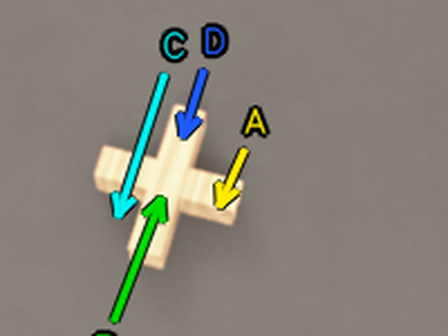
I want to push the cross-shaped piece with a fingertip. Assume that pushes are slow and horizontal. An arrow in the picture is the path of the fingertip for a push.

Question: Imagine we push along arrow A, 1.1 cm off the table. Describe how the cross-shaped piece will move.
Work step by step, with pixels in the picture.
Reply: The push goes from (244, 151) to (220, 204).
In the picture, it goes mostly down.
The center of mass is at (168, 185).
The push's line passes right of the center of mass.
Pushing down, right of the center of mass, turns it clockwise.
Answer: It slides, and turns clockwise by about 20° (seen from above).
